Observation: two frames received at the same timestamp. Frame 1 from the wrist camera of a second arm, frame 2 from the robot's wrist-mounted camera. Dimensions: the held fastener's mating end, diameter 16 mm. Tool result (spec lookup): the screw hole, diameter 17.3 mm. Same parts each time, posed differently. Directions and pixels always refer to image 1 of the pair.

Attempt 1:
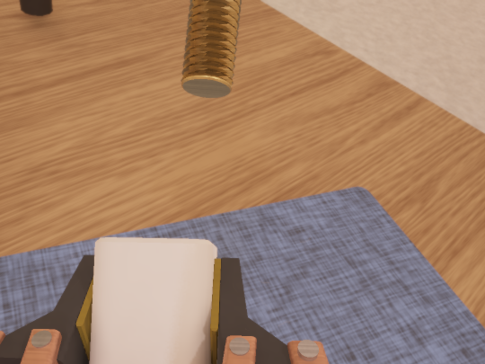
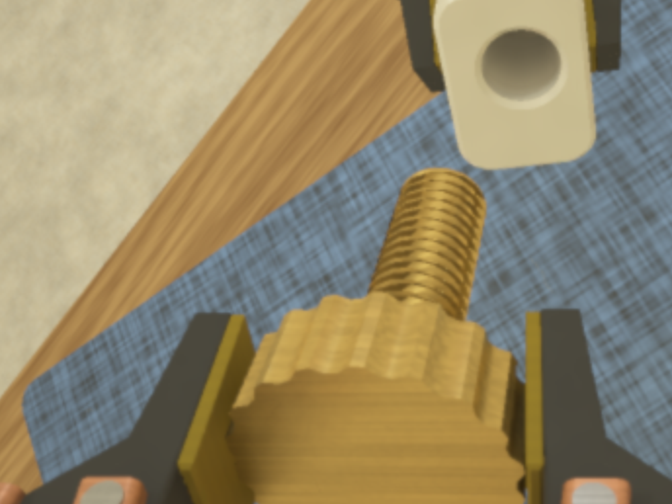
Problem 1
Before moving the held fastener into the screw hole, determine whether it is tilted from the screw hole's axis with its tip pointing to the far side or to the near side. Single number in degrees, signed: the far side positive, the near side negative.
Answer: 1

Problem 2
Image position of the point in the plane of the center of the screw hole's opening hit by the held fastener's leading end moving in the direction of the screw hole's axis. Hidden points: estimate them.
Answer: (203, 241)

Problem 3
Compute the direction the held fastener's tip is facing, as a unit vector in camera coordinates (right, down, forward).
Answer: [-0.10, 0.99, -0.08]

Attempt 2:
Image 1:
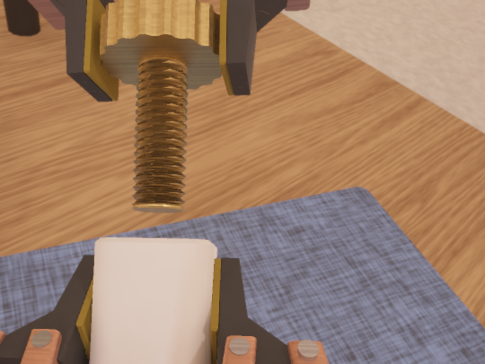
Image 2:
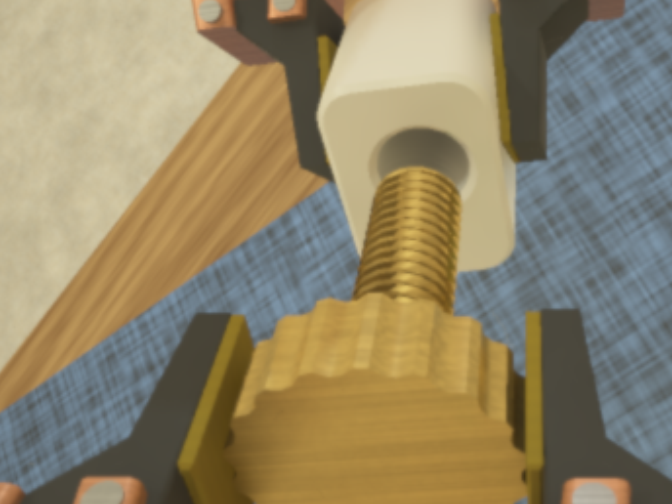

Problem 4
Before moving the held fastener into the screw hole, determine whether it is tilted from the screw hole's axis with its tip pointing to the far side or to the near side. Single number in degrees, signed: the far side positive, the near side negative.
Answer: 0

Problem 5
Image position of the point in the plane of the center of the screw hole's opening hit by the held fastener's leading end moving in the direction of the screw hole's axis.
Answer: (157, 241)

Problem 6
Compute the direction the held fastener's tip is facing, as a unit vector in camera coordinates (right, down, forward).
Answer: [-0.02, 0.99, -0.10]

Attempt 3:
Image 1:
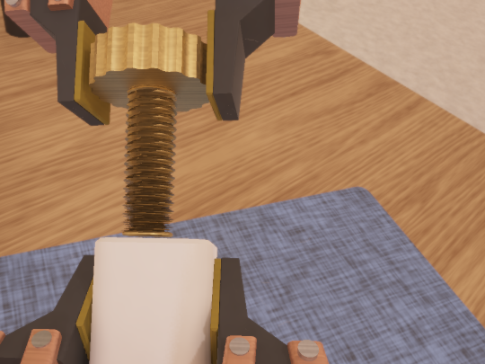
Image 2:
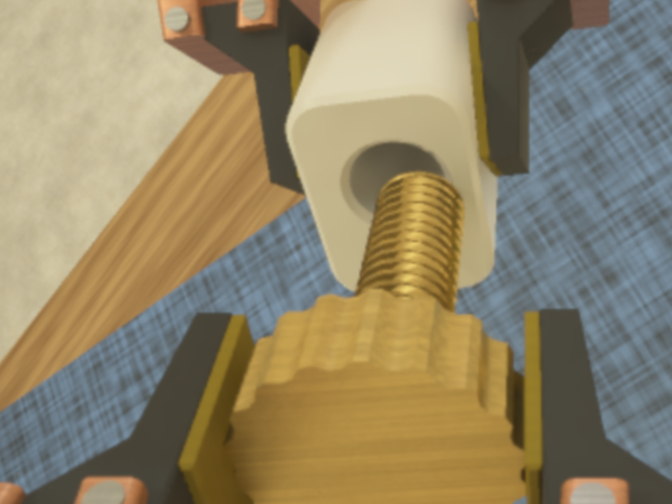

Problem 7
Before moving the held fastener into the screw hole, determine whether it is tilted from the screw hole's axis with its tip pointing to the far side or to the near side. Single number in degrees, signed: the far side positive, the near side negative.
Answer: 2

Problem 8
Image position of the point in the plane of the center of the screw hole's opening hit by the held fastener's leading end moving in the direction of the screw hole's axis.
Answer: (147, 241)

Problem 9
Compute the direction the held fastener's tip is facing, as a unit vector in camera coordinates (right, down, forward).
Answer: [-0.02, 1.00, -0.08]

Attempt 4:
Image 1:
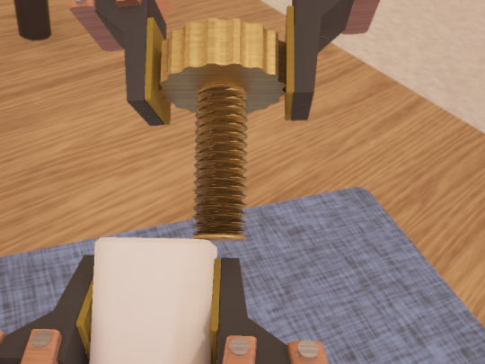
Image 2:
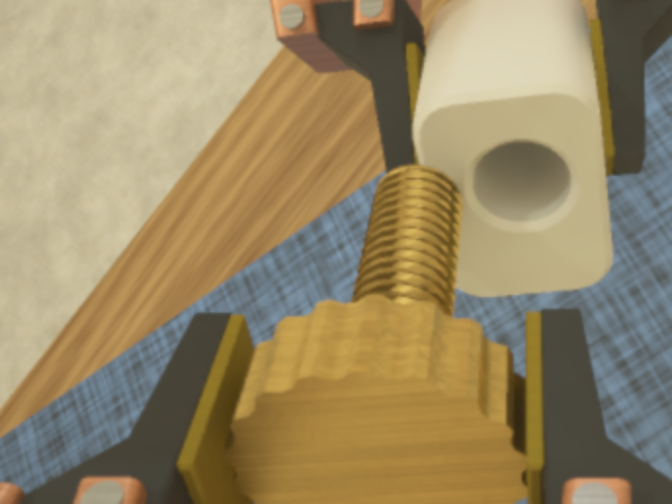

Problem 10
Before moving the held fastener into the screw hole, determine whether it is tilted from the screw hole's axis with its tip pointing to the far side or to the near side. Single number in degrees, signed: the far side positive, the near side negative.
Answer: -1

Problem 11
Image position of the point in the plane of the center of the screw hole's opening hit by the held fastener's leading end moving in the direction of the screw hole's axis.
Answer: (218, 242)

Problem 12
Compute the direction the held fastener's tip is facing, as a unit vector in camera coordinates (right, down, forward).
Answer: [-0.03, 0.99, -0.11]
